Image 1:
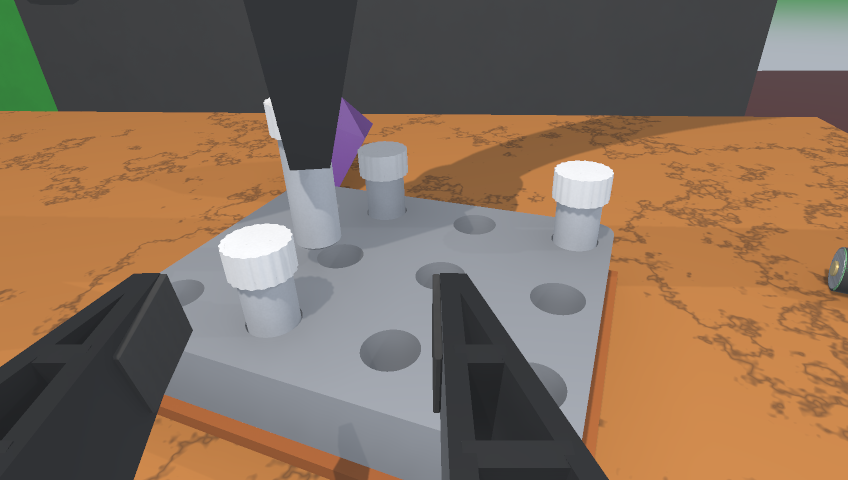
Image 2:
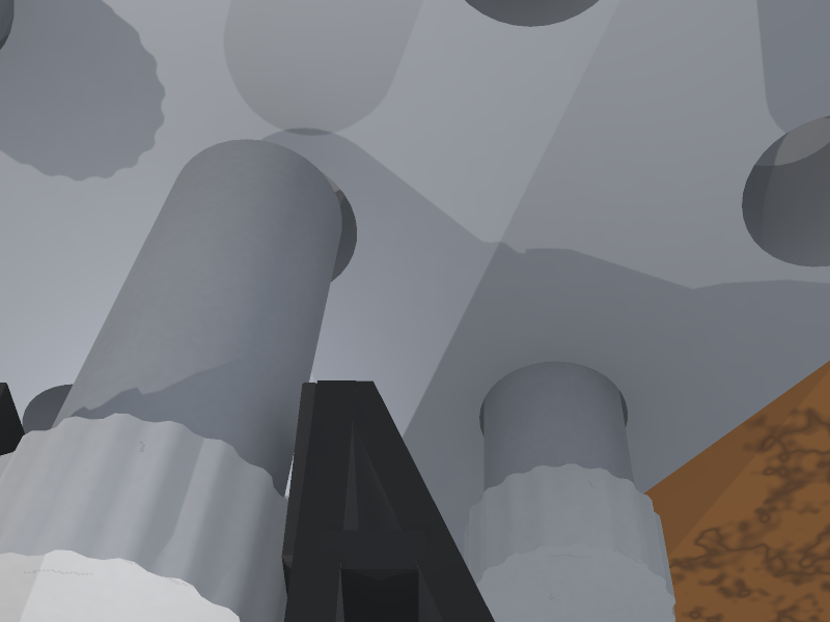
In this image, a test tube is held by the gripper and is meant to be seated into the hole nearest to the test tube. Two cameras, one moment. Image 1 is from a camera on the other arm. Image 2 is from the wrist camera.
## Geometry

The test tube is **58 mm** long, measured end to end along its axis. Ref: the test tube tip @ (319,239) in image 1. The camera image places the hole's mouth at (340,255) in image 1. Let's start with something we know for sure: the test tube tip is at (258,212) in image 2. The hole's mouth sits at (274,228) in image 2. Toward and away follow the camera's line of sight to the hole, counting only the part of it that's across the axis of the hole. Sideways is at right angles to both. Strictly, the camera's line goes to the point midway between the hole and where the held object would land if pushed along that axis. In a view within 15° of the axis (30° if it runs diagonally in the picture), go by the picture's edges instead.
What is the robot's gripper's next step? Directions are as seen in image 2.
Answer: Move the test tube 2.4 mm right and 7.3 mm farther from the camera. Then slide it straight in.

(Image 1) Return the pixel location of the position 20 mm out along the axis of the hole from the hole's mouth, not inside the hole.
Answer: (334,214)

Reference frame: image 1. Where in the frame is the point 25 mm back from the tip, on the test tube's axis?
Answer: (310,183)

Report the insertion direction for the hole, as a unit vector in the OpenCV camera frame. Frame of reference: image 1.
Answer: [0.03, 0.87, 0.49]

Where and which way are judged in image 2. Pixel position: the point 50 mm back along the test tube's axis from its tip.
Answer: (131,575)

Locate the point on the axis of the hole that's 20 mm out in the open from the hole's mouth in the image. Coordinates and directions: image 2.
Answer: (243,327)

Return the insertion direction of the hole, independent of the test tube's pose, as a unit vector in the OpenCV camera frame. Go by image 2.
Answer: [0.06, -0.58, 0.81]

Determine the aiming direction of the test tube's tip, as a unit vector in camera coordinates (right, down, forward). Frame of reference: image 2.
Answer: [0.06, -0.58, 0.81]

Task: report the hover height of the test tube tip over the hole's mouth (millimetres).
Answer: 9.4 mm

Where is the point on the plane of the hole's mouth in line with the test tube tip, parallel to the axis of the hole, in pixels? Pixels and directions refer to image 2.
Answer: (272,171)

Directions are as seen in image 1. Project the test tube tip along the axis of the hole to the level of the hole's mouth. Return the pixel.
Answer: (322,258)
